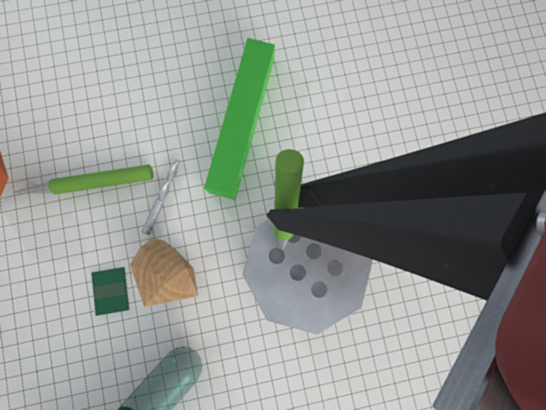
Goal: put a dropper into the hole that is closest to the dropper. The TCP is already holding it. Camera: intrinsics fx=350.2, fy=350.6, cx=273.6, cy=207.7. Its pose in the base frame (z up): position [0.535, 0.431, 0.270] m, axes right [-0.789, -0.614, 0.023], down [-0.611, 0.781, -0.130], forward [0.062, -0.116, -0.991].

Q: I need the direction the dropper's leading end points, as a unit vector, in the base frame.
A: [-0.22, 0.26, -0.94]

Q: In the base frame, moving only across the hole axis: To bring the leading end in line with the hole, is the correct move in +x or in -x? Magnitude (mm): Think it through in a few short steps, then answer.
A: Move right ≈ -3.8 mm, along [-0.79, -0.61, 0.00]
Move down in the image ≈ 4.8 mm, along [-0.61, 0.79, 0.00]
x: -3.8 × -0.79 + 4.8 × -0.61 = 0.1 mm
Answer: +x, 0.1 mm

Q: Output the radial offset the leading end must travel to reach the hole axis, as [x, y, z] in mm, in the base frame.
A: [0.0, 6.1, 0.0]

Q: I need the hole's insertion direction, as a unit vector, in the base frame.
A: [0.00, 0.00, -1.00]

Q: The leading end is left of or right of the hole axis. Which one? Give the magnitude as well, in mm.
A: right, 3.8 mm

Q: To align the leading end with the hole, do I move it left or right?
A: left

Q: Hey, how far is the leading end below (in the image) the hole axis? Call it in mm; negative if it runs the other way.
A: -4.8

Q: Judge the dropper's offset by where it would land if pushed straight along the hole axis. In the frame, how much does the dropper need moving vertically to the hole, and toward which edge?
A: 4.8 mm, toward the bottom edge

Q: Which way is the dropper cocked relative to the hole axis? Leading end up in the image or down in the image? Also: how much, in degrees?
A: down, 20°

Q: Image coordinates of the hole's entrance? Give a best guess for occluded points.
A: [276, 255]

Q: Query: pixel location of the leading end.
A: [282, 248]

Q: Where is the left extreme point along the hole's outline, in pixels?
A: [268, 255]

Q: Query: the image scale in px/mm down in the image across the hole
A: 1.5

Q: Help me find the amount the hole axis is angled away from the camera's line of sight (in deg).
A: 2°

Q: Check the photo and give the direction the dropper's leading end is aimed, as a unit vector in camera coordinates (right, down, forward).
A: [-0.01, 0.46, 0.89]

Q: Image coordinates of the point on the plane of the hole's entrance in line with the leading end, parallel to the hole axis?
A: [282, 248]

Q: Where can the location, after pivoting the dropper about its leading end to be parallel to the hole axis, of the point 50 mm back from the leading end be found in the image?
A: [286, 247]
